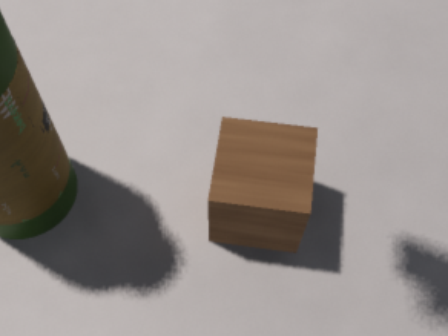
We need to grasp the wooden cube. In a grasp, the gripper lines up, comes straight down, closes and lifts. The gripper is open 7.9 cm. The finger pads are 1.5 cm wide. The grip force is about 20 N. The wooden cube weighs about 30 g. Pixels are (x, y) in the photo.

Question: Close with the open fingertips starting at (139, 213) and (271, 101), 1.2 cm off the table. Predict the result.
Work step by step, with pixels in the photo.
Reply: Way in: clear.
The fingers overlap it by 2.4 cm from their tips.
They only catch its edge, so the first finger pushes it aside.
Answer: A finger catches its edge, and pushes it aside.
